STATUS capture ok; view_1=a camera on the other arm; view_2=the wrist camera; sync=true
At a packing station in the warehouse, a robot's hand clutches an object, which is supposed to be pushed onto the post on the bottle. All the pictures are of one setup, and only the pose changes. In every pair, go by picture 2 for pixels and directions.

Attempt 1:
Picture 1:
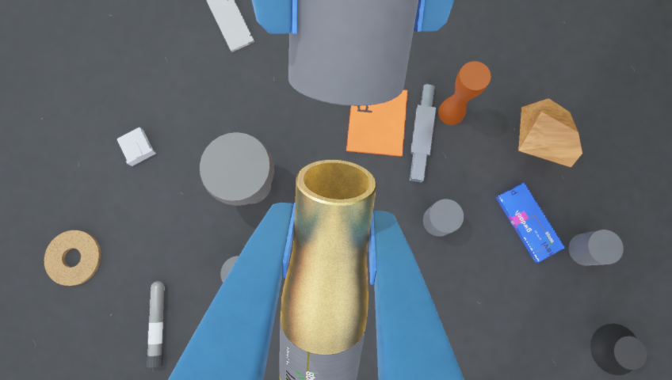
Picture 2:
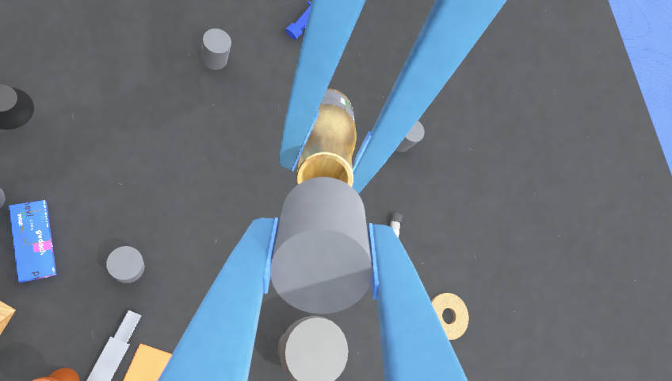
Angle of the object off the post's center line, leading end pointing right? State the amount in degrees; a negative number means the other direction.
0.0

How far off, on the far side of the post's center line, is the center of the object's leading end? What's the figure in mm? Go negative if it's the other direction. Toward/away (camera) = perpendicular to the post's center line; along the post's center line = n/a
0

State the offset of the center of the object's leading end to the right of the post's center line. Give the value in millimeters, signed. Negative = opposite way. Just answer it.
0

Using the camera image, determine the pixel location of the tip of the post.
(324, 179)

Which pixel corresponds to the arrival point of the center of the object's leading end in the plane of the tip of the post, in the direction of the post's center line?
(324, 179)

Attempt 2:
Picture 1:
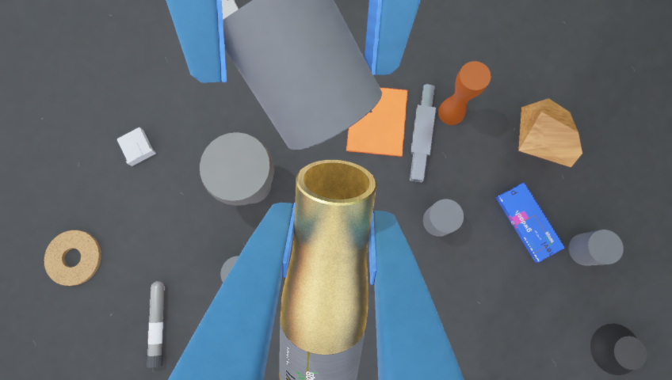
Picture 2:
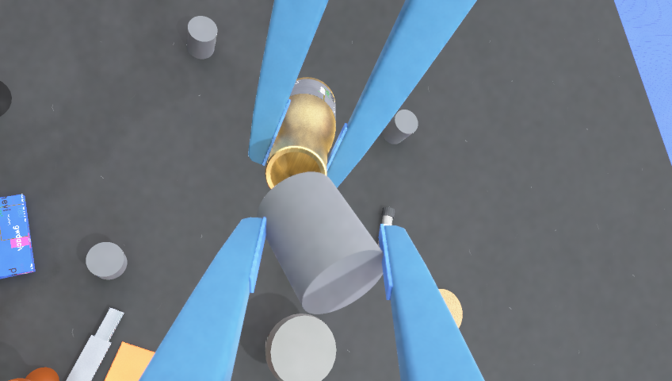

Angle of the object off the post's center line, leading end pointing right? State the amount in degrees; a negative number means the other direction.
-31.3

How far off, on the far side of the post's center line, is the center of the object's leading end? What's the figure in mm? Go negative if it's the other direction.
+2

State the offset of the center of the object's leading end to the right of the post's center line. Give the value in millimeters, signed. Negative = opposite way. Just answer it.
+1

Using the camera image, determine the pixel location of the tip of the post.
(295, 175)

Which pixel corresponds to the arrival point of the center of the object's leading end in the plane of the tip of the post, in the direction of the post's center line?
(299, 180)
